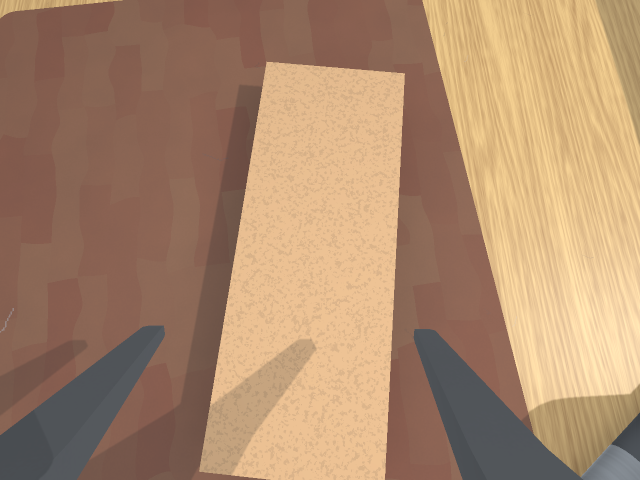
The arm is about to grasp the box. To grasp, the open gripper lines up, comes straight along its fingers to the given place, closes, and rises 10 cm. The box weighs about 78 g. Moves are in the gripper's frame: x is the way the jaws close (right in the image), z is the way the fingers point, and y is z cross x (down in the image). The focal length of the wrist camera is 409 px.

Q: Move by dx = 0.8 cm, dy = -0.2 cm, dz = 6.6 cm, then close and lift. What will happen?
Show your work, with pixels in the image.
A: Open fingertips: [230, 253] and [400, 255]
Their height above the table: 1.4 cm
Way in: clear.
The fingers overlap it by 1.1 cm from their tips.
Width at the pads: 7.3 cm
Once gripped, the pads press on it about 5° from head-on.
Weight: about 78 g
Center of mass: [316, 250]
The pads can hold that.
Answer: It's held firmly, and lifts cleanly.

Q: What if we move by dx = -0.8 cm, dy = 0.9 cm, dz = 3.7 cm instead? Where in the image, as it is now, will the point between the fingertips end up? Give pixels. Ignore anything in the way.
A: [276, 302]

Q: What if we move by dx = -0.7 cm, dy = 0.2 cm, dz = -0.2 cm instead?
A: [267, 339]
